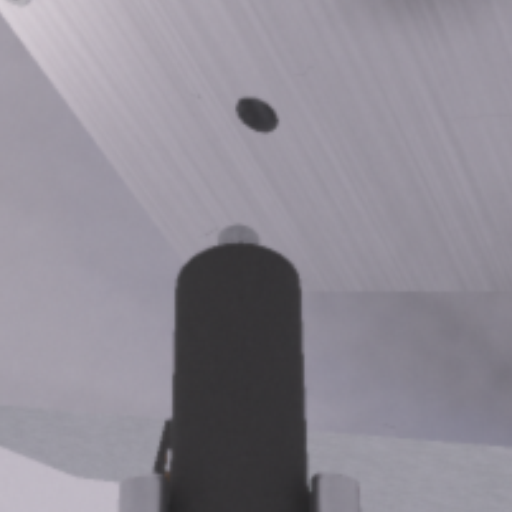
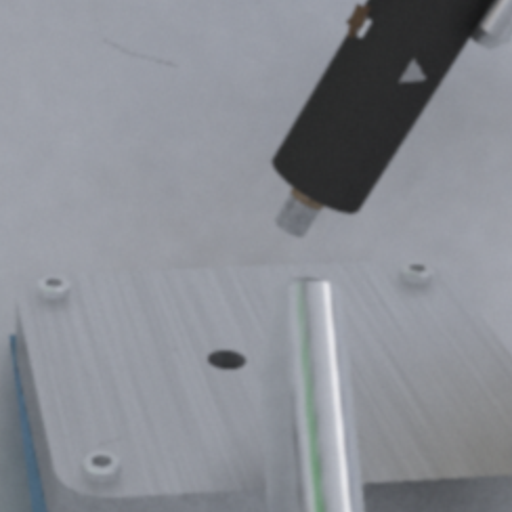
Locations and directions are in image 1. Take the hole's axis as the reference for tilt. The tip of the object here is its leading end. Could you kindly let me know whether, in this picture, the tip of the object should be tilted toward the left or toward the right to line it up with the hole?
The tip should be tilted toward the right.
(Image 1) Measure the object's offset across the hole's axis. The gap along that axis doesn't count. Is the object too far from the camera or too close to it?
Too close to the camera, by 5.3 mm.
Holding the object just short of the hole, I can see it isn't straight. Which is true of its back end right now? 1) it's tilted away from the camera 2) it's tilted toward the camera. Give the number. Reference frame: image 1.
2
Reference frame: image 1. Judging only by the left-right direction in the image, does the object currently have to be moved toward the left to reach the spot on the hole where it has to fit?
Yes
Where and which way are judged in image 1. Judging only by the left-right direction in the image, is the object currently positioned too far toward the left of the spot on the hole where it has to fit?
No
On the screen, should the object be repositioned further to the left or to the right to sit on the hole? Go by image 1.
It should be repositioned further to the left.
